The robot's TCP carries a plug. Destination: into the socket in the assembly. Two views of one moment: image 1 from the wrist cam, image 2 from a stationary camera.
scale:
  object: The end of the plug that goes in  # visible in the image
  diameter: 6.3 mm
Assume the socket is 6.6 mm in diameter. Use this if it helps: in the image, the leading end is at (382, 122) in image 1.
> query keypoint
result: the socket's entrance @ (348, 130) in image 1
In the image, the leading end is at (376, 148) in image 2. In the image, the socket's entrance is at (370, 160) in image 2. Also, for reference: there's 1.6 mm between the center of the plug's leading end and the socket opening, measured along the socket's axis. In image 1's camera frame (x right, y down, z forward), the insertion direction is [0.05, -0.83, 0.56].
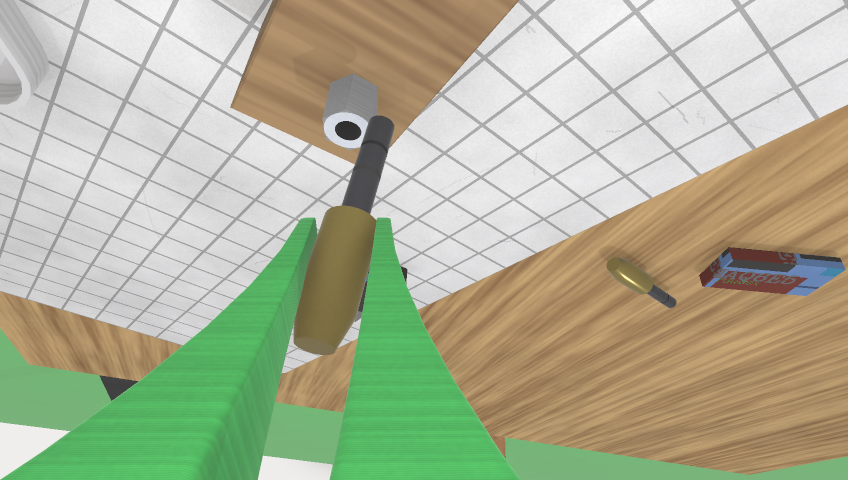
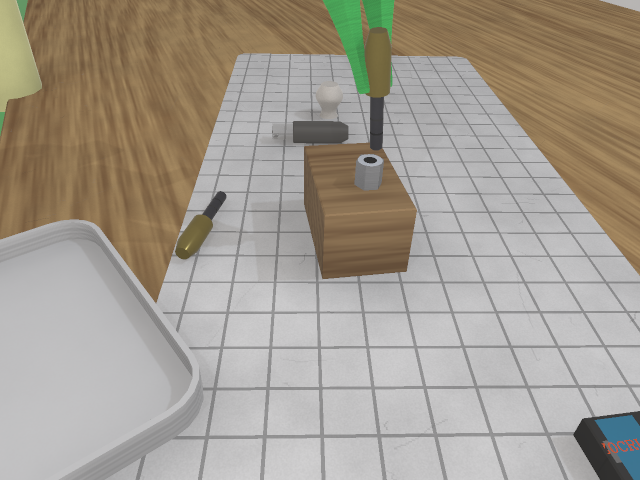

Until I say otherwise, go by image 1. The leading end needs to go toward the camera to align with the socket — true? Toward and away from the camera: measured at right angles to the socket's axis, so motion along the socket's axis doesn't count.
no
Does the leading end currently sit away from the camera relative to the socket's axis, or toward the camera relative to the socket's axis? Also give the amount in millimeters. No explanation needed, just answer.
toward, 6.4 mm
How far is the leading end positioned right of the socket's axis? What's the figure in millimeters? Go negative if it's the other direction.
7.8
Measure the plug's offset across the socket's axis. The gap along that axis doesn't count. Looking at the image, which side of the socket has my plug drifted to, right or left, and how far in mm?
Right, 7.8 mm
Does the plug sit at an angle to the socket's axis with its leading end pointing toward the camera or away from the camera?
toward
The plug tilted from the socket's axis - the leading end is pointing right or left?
right
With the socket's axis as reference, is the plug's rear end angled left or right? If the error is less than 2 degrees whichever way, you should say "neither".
left
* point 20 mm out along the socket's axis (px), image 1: (336, 193)
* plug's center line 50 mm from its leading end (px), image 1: (325, 309)
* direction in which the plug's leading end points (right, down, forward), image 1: [0.17, -0.82, 0.55]
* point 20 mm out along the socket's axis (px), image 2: (373, 121)
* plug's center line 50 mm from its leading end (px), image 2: (378, 48)
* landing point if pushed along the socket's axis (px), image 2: (375, 151)
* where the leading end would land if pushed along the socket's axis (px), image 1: (383, 118)
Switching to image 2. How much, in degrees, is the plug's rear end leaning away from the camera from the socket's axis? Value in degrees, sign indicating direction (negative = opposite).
-5
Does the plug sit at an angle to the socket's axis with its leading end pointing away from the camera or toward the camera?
away
